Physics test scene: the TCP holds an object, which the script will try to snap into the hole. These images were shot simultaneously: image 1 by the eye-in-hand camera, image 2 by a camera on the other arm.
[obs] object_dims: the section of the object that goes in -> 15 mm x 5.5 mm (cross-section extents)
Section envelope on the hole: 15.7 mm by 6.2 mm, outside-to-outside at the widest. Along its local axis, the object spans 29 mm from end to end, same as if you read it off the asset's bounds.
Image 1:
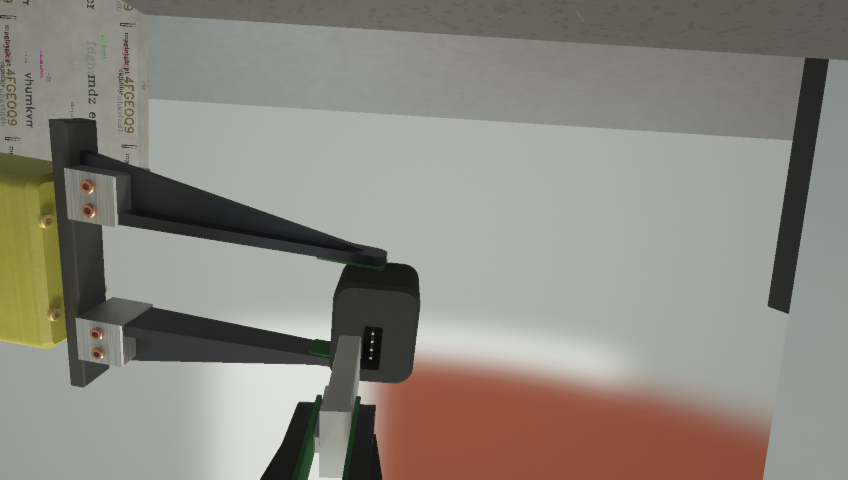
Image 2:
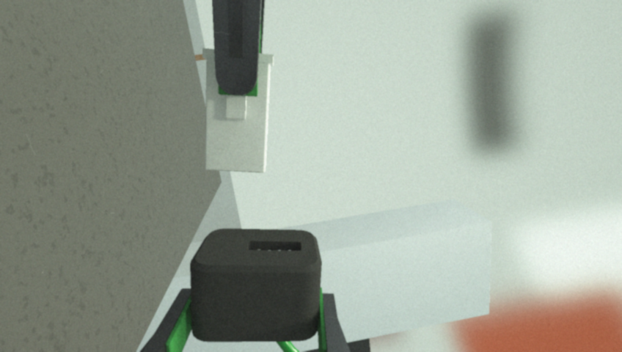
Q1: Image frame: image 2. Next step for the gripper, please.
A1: Move the object 1.08 cm right and 0.38 cm to the far side. Then guide it straight in.
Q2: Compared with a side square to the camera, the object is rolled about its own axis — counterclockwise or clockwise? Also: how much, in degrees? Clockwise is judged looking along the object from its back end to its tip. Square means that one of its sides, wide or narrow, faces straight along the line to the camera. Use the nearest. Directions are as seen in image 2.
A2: Clockwise, 7°
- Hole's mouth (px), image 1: (371, 348)
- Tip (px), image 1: (349, 360)
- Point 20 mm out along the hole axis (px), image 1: (365, 387)
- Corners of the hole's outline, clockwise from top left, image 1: (363, 325), (383, 327), (379, 370), (359, 369)
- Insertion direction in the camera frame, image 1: [-0.04, -0.29, 0.96]
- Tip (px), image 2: (236, 169)
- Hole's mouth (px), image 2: (274, 245)
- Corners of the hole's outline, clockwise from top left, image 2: (248, 240), (300, 241), (301, 250), (246, 250)
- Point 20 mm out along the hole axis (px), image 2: (276, 179)
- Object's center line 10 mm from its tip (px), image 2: (237, 131)
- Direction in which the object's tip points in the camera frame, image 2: [-0.07, 0.98, 0.18]
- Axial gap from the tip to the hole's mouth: 2.33 cm
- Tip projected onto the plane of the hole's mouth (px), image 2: (235, 252)
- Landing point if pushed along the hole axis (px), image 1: (358, 318)
